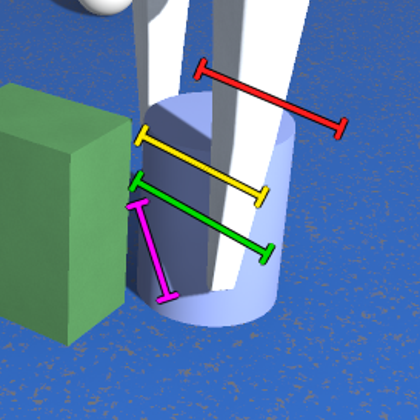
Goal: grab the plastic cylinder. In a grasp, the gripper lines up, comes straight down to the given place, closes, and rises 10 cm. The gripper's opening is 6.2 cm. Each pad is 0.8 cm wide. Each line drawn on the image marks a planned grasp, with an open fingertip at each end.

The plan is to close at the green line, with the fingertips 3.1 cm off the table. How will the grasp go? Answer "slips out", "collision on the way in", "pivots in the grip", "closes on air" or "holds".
holds
